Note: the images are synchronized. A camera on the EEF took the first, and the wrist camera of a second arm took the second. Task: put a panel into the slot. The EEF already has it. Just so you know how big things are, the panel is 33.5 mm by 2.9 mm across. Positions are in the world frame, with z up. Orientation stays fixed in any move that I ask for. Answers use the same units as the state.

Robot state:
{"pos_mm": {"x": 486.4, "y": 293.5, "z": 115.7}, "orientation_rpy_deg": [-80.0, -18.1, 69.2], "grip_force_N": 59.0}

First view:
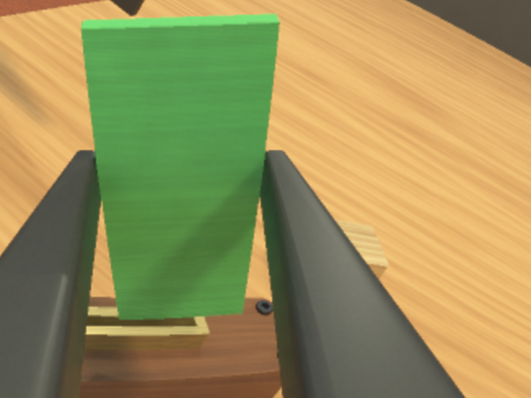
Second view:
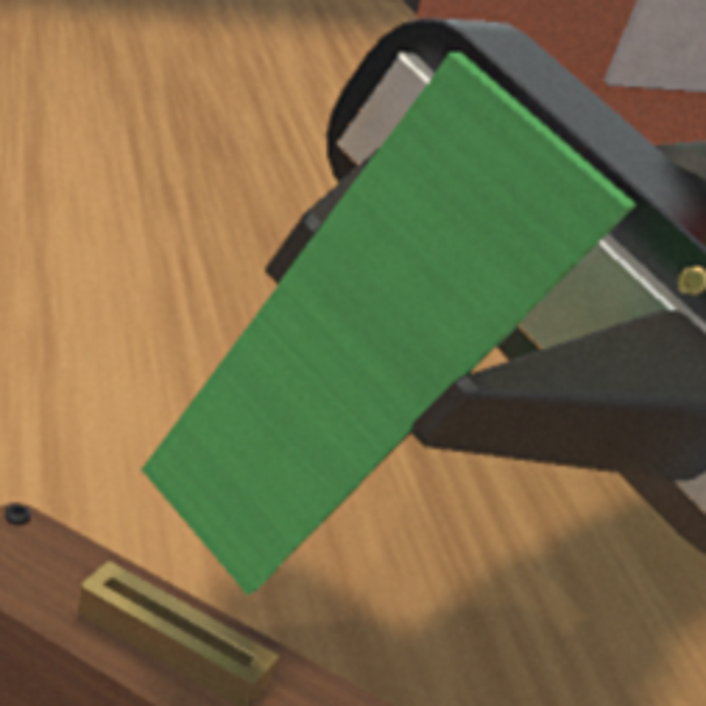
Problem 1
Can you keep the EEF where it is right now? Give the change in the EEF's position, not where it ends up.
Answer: {"x": 0.0, "y": 0.0, "z": 0.0}
